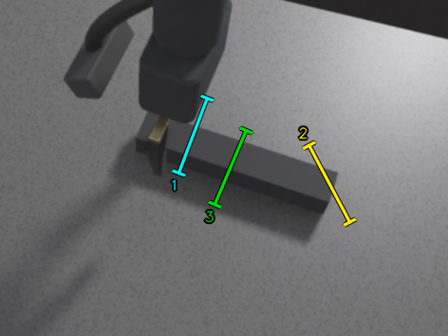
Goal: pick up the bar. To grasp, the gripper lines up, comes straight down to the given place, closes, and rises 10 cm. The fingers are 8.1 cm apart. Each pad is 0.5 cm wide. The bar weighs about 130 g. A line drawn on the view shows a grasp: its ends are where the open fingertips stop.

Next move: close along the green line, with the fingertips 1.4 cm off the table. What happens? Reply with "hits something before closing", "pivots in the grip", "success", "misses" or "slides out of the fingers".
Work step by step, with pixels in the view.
Open fingertips: [214, 204] and [246, 130]
Way in: clear.
The fingers overlap it by 1.2 cm from their tips.
Width at the pads: 3.1 cm
Once gripped, the pads press on it head-on.
Weight: about 130 g
Center of mass: [234, 161], 0.1 cm horizontally from the middle of where it's gripped
The pads can hold that.
Answer: success
